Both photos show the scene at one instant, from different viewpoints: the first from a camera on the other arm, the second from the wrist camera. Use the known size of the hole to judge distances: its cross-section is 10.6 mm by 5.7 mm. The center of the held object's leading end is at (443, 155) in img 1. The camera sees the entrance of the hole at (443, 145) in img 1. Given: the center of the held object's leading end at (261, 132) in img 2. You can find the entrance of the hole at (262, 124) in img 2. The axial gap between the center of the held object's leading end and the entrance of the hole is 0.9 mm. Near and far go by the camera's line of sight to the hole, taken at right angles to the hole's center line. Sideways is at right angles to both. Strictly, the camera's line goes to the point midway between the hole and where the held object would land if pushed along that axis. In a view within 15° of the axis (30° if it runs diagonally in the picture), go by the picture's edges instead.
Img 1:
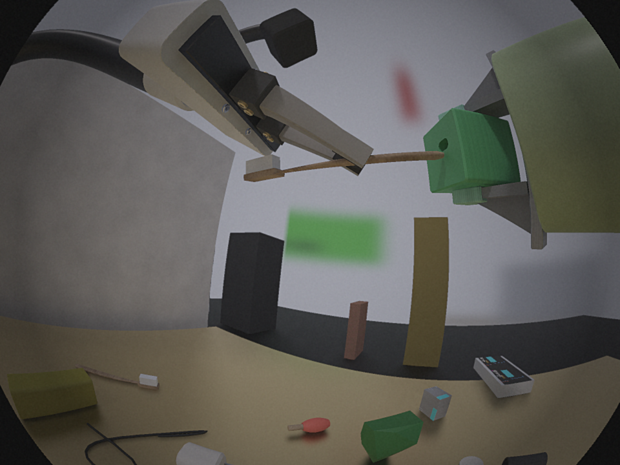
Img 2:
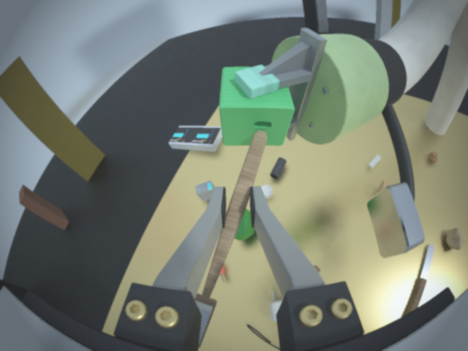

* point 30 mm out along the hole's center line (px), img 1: (387, 142)
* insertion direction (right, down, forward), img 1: [0.99, -0.05, -0.09]
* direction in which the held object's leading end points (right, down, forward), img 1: [0.92, -0.02, -0.40]
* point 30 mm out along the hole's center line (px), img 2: (267, 172)
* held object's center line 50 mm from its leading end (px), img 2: (235, 212)
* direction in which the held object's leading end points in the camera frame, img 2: [0.31, -0.84, 0.45]
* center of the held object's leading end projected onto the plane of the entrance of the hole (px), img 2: (261, 130)
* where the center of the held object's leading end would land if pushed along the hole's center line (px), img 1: (444, 155)

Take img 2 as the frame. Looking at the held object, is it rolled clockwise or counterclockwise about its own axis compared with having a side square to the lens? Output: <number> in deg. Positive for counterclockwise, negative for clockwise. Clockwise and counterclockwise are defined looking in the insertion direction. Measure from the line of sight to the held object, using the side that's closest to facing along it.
3

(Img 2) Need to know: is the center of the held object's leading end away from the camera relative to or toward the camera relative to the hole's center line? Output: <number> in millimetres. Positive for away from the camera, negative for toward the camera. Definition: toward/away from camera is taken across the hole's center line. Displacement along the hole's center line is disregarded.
5.4

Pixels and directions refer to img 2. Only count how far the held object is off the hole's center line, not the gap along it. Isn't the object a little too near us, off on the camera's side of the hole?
No

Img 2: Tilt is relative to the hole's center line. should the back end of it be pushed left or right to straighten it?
right

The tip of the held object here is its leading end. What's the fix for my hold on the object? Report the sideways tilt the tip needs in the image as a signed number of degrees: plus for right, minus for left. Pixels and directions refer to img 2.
-18°

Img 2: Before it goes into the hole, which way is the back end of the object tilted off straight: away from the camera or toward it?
The back end is tilted 4° toward the camera.

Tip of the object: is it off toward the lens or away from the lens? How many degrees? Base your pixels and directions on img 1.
Toward the lens, 17°

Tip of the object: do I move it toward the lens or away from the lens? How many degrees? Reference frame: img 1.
Away from the lens, 17°
